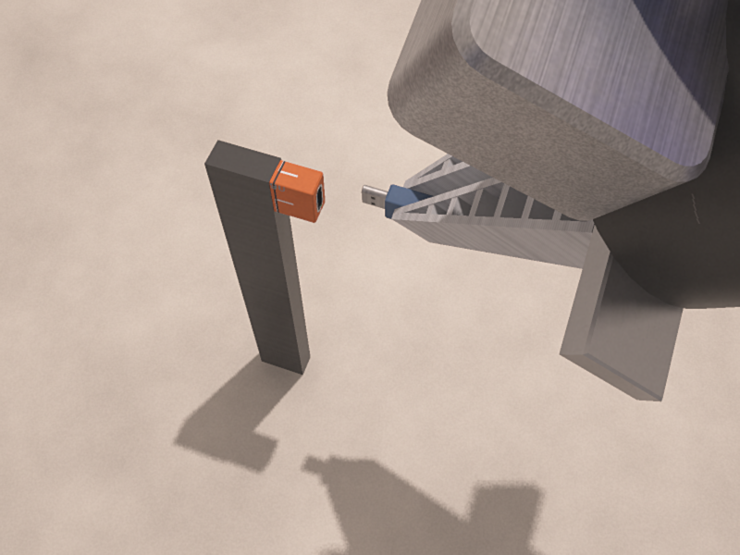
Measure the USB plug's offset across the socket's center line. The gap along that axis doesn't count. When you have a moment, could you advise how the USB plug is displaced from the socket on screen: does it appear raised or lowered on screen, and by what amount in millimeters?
Raised, 4.6 mm
